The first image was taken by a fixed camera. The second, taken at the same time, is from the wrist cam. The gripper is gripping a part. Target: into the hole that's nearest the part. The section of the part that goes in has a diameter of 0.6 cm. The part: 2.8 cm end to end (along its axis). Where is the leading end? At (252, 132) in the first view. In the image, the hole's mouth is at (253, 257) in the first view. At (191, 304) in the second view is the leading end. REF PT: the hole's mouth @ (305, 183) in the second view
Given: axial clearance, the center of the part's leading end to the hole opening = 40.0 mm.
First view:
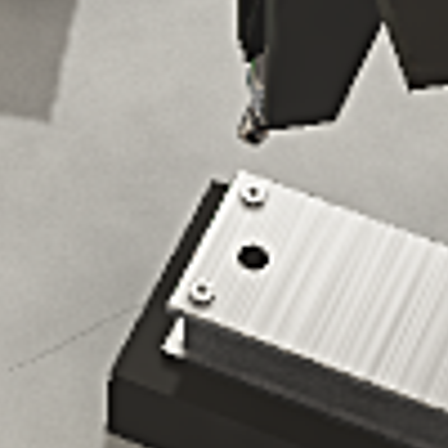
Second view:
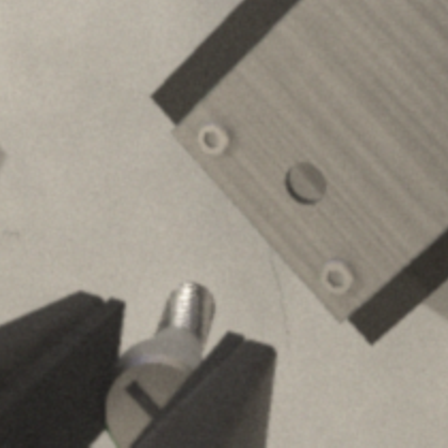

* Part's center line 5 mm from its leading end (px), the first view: (257, 122)
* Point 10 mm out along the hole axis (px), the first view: (256, 229)
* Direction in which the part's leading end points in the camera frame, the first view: [-0.13, 0.37, 0.92]
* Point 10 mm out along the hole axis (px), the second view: (285, 206)
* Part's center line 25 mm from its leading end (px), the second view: (160, 400)
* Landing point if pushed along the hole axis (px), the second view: (290, 195)
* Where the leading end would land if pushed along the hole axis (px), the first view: (239, 251)
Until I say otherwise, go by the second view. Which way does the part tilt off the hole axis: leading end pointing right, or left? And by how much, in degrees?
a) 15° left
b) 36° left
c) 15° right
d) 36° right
a
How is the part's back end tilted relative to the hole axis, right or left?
Right
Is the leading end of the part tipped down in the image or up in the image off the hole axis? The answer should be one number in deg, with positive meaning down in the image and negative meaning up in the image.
3
